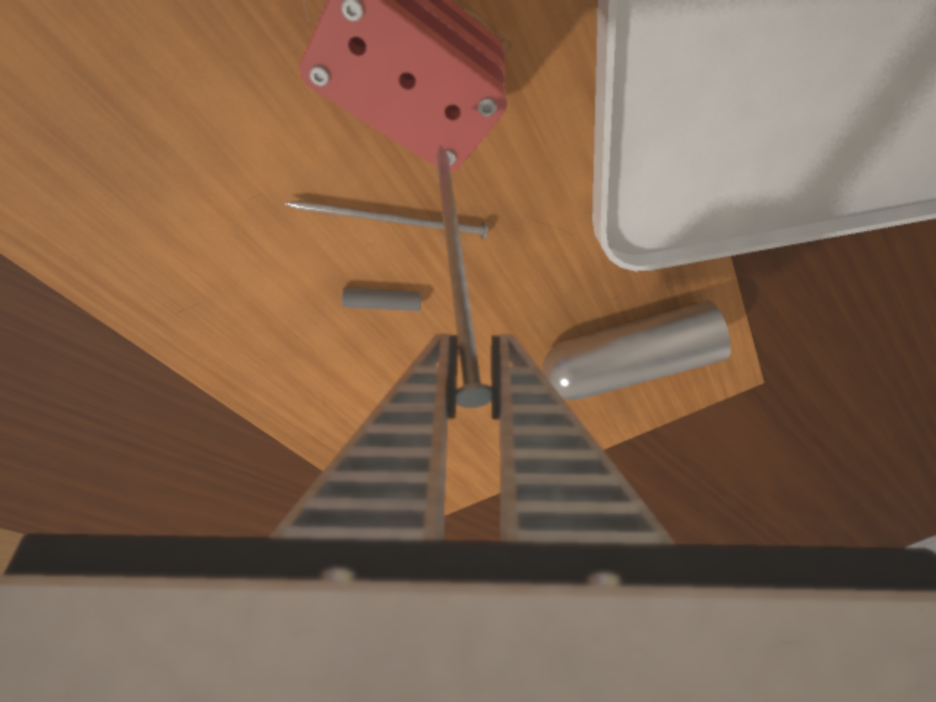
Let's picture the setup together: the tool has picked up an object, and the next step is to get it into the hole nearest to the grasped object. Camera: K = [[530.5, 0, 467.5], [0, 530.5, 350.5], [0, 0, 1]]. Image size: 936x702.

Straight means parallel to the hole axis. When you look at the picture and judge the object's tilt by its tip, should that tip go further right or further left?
The tip should go further right.
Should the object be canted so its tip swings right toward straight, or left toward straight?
Right
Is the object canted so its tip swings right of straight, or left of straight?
Left
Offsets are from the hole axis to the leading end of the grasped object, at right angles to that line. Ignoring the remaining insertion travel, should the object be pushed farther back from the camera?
No.
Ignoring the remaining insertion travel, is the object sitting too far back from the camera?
Yes.
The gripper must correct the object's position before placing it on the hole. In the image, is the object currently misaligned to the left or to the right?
To the left
